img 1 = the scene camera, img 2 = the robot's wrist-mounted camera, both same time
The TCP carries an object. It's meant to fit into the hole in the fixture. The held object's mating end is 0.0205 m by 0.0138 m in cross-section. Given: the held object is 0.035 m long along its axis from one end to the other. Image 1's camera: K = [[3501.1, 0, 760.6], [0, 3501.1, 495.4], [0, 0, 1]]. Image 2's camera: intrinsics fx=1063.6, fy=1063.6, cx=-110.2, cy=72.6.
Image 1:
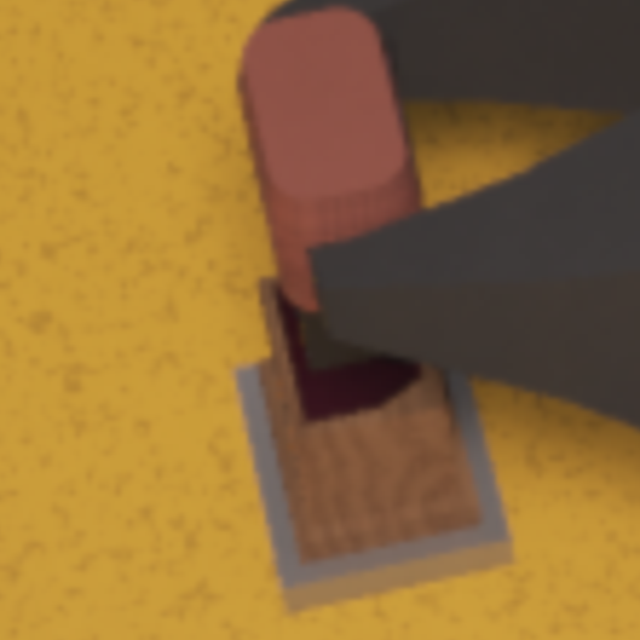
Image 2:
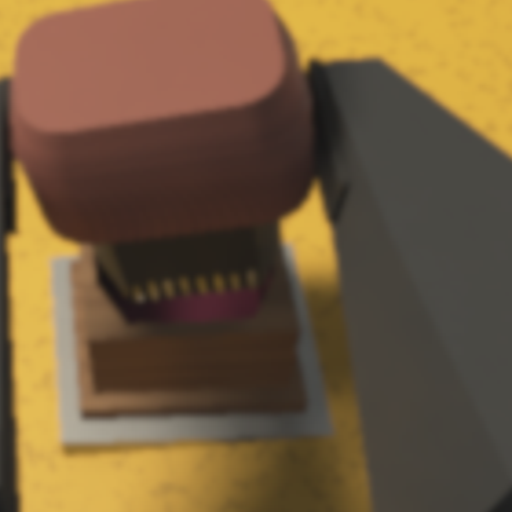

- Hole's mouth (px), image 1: (349, 341)
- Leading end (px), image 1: (353, 285)
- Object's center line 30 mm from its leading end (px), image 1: (328, 131)
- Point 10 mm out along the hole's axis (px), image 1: (339, 286)
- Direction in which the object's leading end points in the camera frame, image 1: [-0.01, 0.49, 0.87]
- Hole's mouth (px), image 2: (182, 267)
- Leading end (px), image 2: (188, 240)
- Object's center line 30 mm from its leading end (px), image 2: (150, 88)
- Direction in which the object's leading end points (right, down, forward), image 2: [0.32, 0.60, 0.73]
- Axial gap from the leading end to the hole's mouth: 9.3 mm
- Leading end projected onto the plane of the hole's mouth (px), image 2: (186, 278)
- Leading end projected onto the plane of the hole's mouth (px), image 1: (362, 336)
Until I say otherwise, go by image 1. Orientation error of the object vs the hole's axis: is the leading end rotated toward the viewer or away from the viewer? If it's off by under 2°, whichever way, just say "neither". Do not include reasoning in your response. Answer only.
Away
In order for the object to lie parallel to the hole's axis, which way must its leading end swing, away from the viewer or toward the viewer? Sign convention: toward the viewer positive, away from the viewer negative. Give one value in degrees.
7
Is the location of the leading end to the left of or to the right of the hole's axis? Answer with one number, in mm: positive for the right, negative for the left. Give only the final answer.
1.5
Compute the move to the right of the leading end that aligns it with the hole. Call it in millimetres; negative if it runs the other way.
-1.5
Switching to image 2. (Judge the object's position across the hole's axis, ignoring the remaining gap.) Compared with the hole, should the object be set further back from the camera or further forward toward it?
Further back
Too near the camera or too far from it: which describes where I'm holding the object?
Too near the camera.
